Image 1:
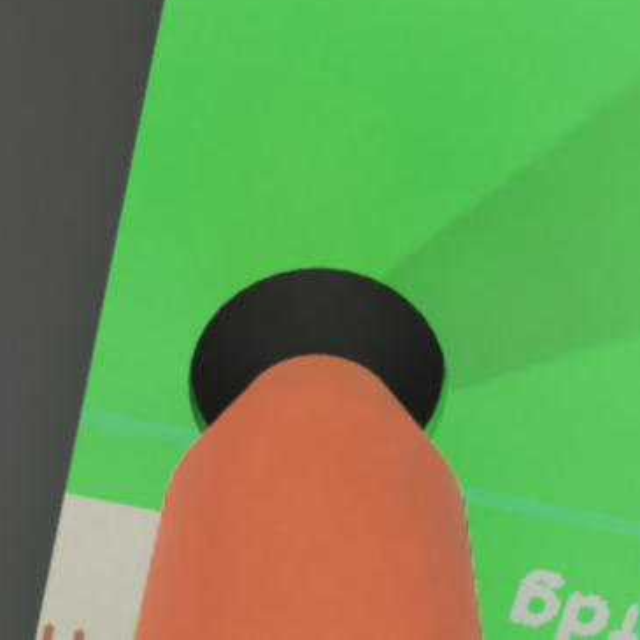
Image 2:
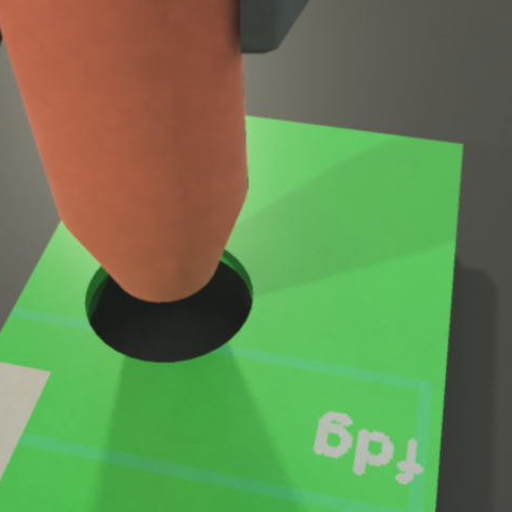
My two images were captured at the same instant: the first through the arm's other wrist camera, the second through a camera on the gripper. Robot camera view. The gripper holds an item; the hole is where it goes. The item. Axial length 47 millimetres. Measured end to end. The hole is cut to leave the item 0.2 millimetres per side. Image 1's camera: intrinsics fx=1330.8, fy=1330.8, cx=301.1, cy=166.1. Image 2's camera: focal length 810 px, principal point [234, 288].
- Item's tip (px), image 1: [318, 426]
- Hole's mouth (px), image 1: [317, 387]
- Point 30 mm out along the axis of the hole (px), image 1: [322, 602]
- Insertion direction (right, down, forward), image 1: [0.00, -0.32, 0.95]
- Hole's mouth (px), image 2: [169, 295]
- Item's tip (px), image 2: [165, 260]
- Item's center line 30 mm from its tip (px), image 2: [130, 65]
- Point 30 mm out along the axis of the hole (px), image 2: [149, 110]
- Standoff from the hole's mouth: 6.8 mm
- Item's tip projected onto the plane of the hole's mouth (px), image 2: [169, 295]
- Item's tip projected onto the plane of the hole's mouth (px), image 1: [317, 387]
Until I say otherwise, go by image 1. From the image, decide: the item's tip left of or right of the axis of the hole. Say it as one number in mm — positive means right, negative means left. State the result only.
0.0
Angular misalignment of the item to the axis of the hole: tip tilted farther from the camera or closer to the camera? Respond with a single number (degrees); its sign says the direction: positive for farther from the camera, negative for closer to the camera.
-3
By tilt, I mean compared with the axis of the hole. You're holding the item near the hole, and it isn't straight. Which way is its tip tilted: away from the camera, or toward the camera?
toward
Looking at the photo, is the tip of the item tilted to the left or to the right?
To the right.
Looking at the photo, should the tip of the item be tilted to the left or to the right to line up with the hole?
To the left.
